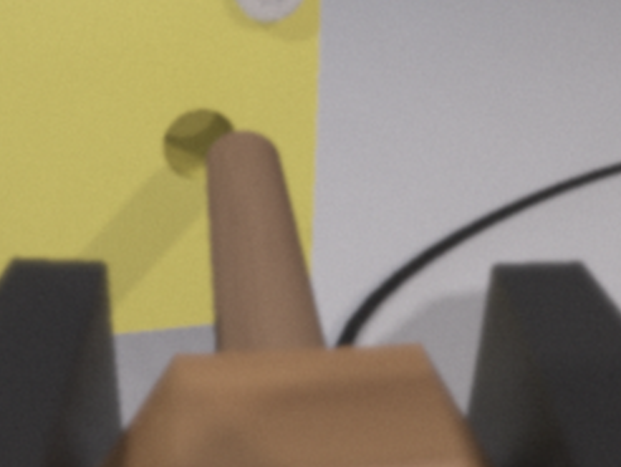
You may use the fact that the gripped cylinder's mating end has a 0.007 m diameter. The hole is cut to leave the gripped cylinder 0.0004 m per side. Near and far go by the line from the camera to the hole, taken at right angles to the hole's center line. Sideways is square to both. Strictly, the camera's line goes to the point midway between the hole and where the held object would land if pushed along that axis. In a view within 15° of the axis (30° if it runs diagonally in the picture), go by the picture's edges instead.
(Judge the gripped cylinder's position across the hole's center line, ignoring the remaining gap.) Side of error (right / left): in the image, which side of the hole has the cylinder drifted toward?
Right

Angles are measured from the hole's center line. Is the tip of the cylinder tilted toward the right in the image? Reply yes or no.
yes
